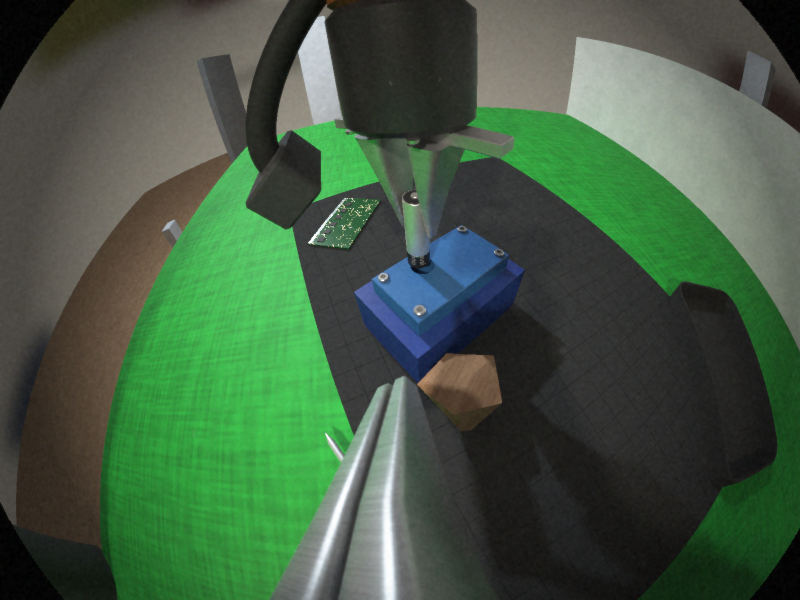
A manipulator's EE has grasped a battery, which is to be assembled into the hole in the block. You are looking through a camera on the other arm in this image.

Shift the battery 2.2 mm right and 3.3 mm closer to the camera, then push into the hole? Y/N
No. Swing the battery's upper end 5° farther from the camera, pivoting on its tip. Then make that move, and guide it straight in.
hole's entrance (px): x=422, y=265
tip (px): x=418, y=260
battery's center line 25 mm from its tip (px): x=417, y=231
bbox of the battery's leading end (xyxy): [407, 252, 429, 268]
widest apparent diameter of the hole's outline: 24 px
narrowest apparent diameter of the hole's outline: 17 px
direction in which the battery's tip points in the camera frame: [0.06, 0.54, 0.84]
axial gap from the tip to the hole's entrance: 1.6 mm
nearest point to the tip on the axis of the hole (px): x=422, y=263
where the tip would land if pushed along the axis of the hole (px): x=418, y=262
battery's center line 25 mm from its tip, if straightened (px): x=417, y=229
